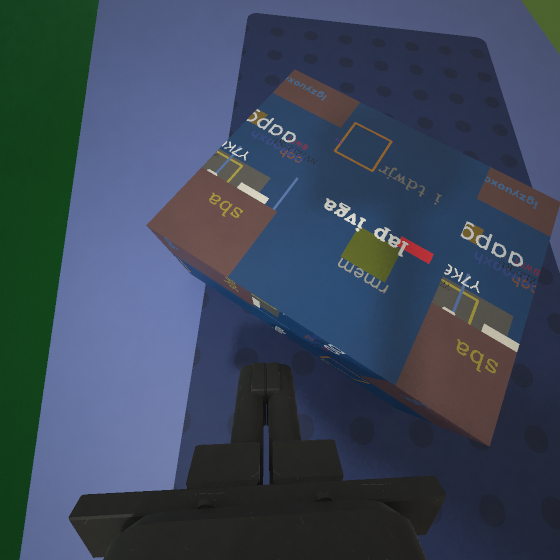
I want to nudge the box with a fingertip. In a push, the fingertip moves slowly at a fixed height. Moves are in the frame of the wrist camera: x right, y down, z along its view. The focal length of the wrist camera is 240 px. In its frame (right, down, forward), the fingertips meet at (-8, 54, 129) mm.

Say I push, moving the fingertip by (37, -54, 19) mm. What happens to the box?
It slides along with almost no turn.

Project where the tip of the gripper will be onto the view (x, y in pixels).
(327, 279)

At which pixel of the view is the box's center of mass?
(346, 243)

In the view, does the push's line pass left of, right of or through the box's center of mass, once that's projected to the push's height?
Through it
